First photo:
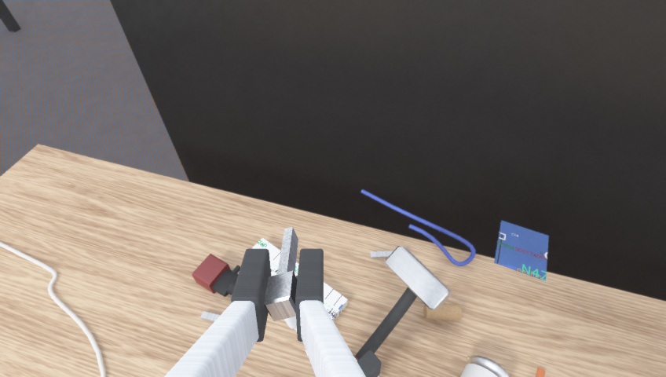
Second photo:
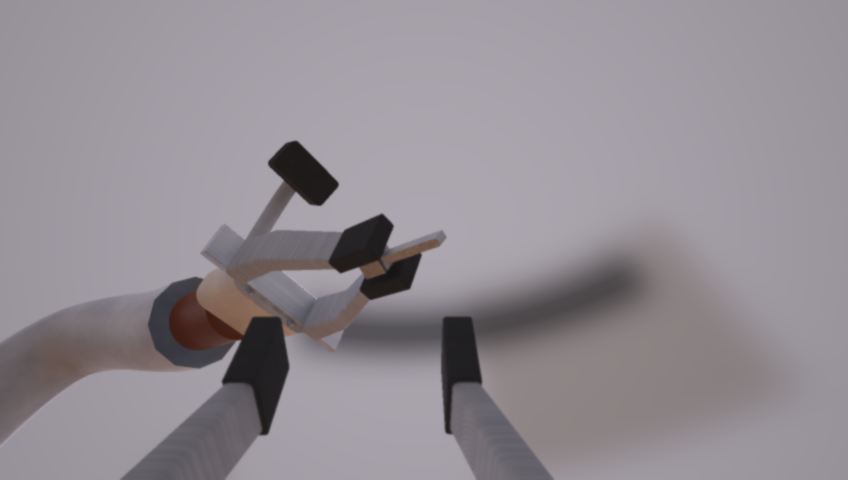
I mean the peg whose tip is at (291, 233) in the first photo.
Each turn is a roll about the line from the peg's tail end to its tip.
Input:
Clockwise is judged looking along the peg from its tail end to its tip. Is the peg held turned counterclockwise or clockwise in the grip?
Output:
counterclockwise
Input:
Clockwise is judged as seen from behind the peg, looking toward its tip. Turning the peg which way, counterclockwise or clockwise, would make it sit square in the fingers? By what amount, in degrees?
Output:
18.1° clockwise
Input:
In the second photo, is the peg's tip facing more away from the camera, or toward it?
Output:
toward
